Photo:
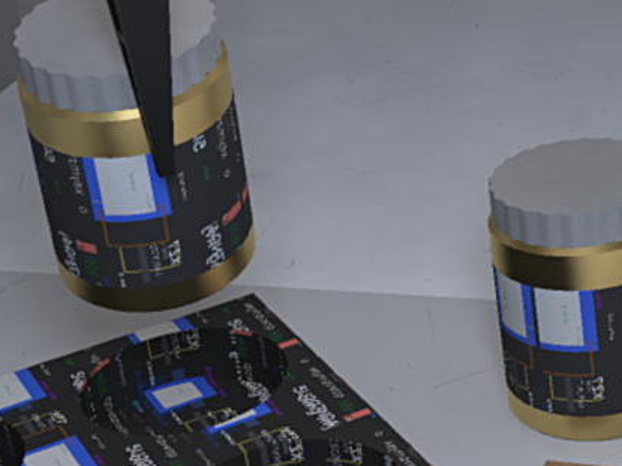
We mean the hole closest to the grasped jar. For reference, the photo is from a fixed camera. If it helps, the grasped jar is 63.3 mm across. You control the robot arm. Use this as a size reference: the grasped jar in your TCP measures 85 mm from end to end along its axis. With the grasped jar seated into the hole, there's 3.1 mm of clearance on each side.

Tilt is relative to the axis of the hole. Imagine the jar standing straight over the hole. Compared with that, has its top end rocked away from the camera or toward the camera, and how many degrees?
Toward the camera, 10 degrees.
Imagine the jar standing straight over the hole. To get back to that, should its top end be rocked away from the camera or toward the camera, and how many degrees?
Away from the camera, 10 degrees.
